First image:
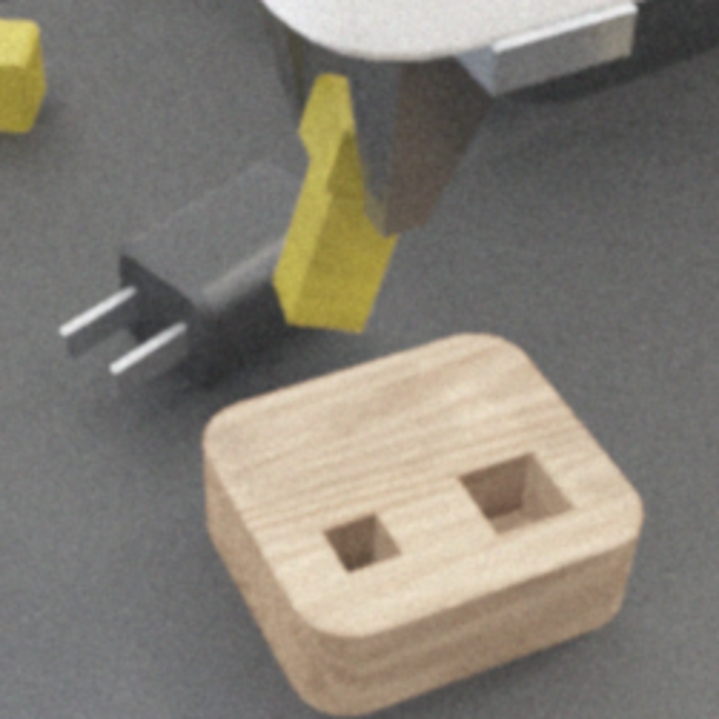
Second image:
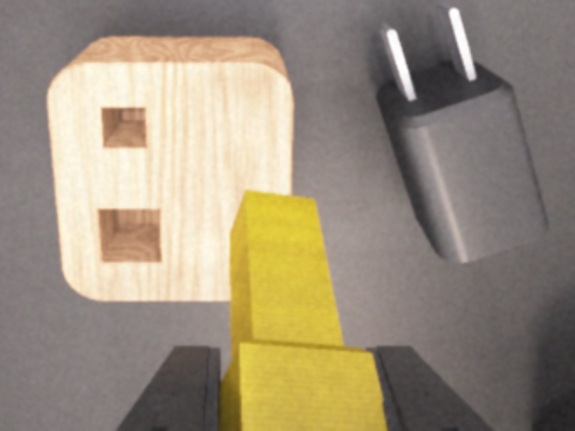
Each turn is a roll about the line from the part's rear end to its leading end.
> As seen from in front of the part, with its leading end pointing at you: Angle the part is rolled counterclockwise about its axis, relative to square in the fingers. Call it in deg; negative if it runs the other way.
+14
